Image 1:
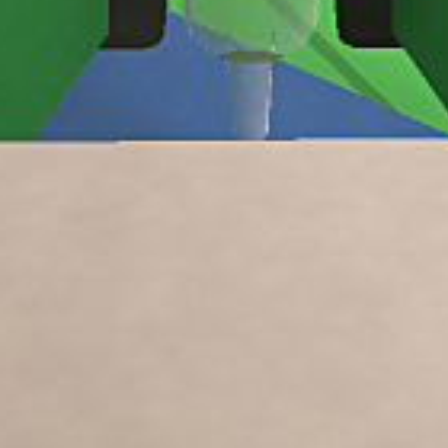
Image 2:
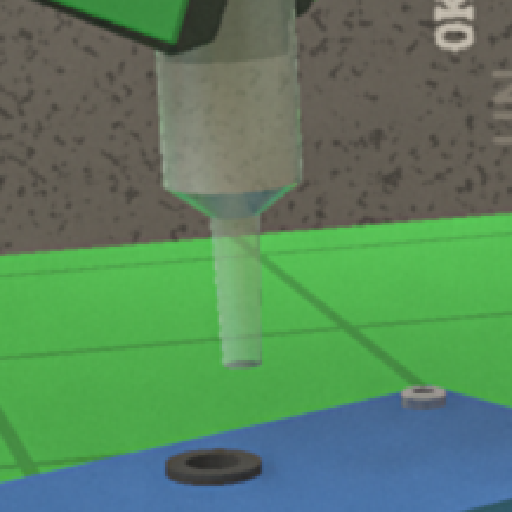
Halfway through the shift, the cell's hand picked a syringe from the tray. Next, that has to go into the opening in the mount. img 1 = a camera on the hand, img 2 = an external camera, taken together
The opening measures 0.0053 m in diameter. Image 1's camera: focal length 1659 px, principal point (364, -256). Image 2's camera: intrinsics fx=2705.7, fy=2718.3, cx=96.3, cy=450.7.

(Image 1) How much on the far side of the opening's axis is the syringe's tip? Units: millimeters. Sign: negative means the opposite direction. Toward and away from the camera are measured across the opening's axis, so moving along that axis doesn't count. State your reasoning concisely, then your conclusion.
Image 1: leading end at (250, 129), opening at (212, 238)
Image 2: leading end at (242, 364), opening at (213, 461)
Let g be the gap along the axis, d the offset away from image 1's camera, and s the offset to the right in image 1
s ≈ 3.7 mm
In image 1 it looks 10.4 mm out along the axis: 0.6 g + 0.8 d - 0.01 s = 10.4
In image 2 it looks 8.8 mm out along the axis: 0.96 g - 0.11 d - 0.25 s = 8.8
Solving: g = 10.7 mm, d = 5.0 mm
Answer: 5.0

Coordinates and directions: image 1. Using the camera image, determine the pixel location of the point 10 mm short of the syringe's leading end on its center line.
(250, 61)

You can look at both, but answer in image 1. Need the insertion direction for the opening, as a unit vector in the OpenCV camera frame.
[-0.06, 0.81, 0.59]

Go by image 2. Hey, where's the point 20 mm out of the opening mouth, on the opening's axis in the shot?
(205, 254)

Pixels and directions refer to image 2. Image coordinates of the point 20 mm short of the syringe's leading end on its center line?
(231, 148)

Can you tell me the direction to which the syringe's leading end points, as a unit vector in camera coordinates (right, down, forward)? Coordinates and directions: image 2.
[0.07, 0.97, 0.25]

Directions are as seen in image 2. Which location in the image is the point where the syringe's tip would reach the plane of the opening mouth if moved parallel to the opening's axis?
(246, 476)

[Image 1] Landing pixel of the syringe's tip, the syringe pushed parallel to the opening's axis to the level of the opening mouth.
(248, 198)
